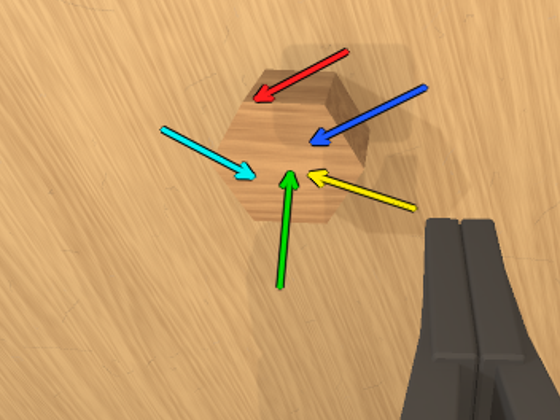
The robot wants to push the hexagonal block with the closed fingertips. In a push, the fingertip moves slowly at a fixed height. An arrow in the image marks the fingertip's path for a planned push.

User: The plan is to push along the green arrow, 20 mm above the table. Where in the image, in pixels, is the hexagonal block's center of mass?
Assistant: [295, 145]

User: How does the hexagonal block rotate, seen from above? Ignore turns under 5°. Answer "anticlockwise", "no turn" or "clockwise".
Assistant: no turn
